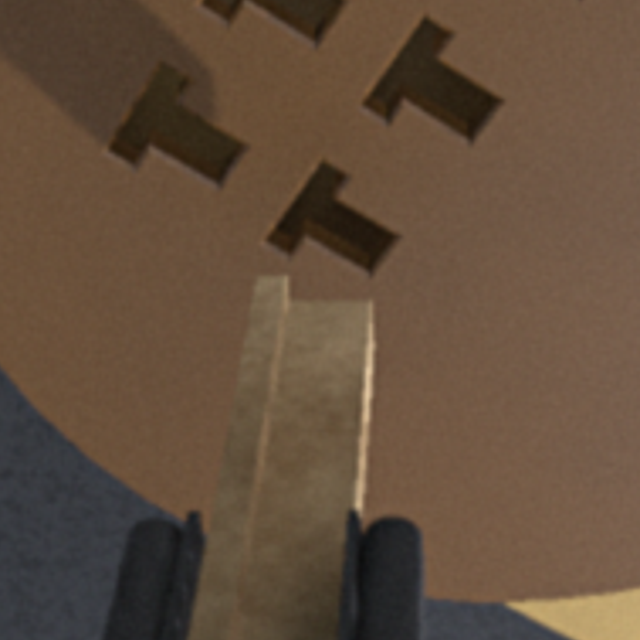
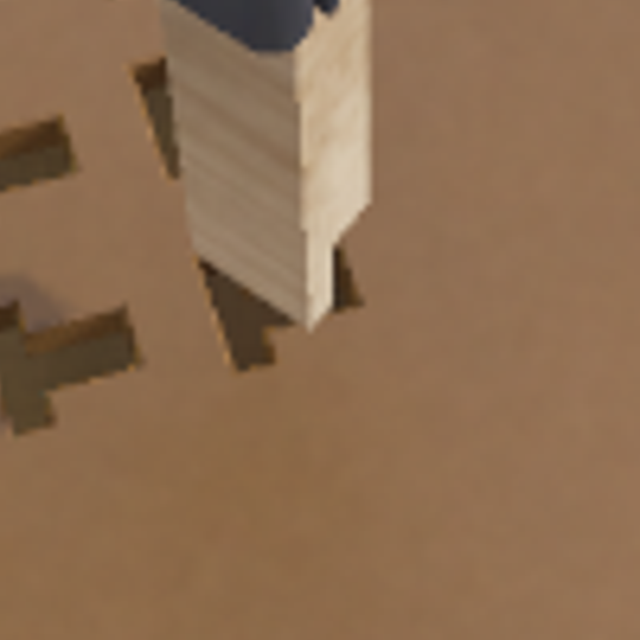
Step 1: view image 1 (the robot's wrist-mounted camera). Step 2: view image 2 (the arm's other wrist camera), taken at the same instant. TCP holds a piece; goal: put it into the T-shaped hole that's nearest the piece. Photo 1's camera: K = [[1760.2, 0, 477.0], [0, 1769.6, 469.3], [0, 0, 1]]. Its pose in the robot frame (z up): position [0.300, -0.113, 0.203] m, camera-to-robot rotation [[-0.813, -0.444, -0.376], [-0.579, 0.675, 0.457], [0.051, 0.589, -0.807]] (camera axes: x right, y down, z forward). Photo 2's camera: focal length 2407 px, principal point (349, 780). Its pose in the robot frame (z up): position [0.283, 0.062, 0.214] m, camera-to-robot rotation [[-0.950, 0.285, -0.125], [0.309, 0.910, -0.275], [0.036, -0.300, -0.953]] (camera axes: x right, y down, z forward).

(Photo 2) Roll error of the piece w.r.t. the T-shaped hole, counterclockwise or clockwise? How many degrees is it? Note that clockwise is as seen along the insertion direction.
36 degrees counterclockwise

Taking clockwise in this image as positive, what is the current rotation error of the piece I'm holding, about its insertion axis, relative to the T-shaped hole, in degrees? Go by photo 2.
-36°

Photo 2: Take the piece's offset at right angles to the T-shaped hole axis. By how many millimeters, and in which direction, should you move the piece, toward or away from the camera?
3.4 mm away from the camera

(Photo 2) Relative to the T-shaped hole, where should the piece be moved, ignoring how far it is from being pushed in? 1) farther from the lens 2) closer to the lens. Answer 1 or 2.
1

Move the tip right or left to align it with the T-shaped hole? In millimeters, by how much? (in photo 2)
1.1 mm left
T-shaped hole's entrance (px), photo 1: (338, 229)
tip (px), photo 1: (317, 321)
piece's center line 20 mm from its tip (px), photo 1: (304, 427)
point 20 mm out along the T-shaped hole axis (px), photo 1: (335, 325)
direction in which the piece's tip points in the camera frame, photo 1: [-0.01, -0.57, 0.82]
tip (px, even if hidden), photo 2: (295, 241)
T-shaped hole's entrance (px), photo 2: (281, 293)
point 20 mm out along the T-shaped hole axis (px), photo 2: (284, 165)
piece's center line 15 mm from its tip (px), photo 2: (289, 139)
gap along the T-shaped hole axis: 14.4 mm
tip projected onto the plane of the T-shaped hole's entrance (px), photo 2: (293, 328)
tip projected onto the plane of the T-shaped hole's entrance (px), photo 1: (320, 253)
